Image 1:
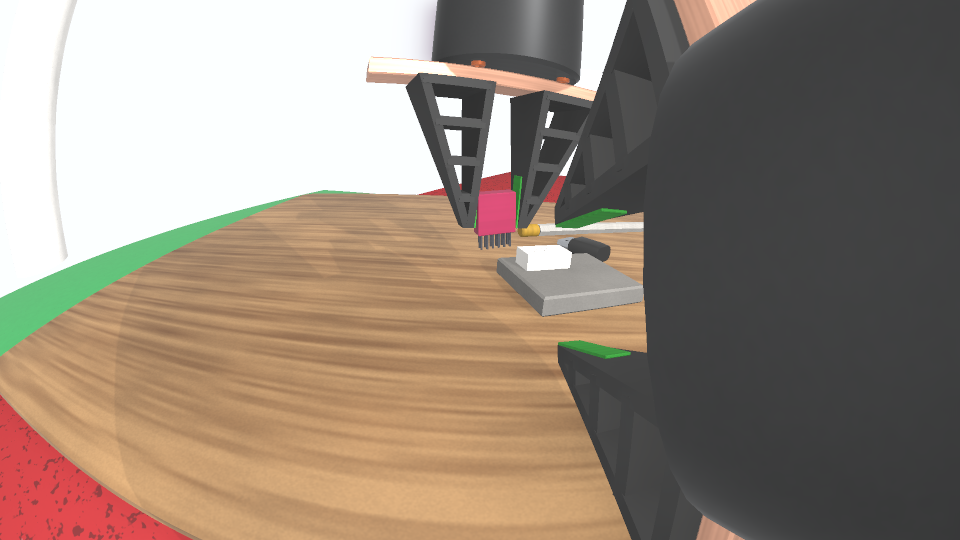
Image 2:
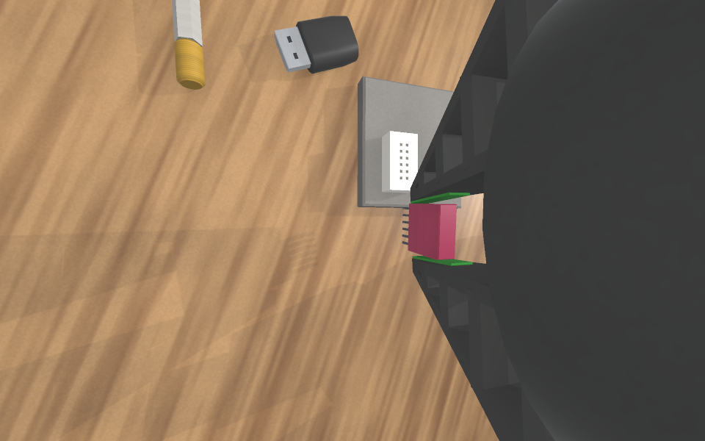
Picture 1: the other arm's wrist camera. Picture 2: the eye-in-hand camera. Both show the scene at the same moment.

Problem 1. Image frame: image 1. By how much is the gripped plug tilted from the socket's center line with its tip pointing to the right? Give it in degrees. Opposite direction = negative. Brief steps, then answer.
Tip at (494, 246)
20 mm back along its center line: (494, 200)
If it were straight, that would be at (497, 200)
The difference has a component of 2.8 px to the left
At about 2.45 px/mm, that's 2.8 / 2.45 = 1.1 mm
Its back end leans asin(1.1 / 20) = 3° that way, so its tip points to the right
Final answer: +3

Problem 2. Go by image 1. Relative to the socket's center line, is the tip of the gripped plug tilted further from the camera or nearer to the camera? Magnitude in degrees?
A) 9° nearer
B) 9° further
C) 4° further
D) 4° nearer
C

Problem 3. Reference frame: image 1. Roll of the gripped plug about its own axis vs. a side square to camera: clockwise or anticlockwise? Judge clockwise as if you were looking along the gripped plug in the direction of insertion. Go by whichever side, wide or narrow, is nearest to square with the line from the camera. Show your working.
Across its tip, its midline runs from (479, 248) to (509, 245)
Square to the camera, that would run from (478, 246) to (510, 247)
So it's rolled about 22° anticlockwise
Final answer: Anticlockwise

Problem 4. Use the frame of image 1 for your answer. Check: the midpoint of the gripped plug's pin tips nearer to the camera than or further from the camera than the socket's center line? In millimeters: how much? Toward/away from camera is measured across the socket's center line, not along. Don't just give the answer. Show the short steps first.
Image 1: tip at (494, 246), socket at (544, 249)
Image 2: tip at (406, 225), socket at (404, 161)
Let g be the gap along the axis, d the offset away from image 1's camera, and s the offset to the right in image 1
s ≈ -21.8 mm
In image 1 it looks -1.4 mm out along the axis: 0.96 g + 0.28 d + 0.02 s = -1.4
In image 2 it looks 21.7 mm across the axis (down is positive): -0.8 d - 0.6 s = 21.7
Solving: g = 2.1 mm, d = -10.8 mm
Final answer: 10.8 mm nearer
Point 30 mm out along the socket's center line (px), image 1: (551, 183)
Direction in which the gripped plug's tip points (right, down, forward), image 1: [0.01, 0.91, 0.41]
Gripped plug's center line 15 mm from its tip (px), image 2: (430, 229)
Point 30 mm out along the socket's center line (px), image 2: (455, 137)
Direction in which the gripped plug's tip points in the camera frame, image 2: [-0.32, -0.07, 0.95]
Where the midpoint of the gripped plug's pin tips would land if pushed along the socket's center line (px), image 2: (403, 225)
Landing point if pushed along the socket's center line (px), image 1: (494, 251)

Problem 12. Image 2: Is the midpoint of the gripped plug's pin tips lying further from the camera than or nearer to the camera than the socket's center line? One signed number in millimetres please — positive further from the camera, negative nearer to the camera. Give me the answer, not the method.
-5.9

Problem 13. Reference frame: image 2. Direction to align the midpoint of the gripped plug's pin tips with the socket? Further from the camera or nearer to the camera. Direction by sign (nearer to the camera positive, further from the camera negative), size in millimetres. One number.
-5.9
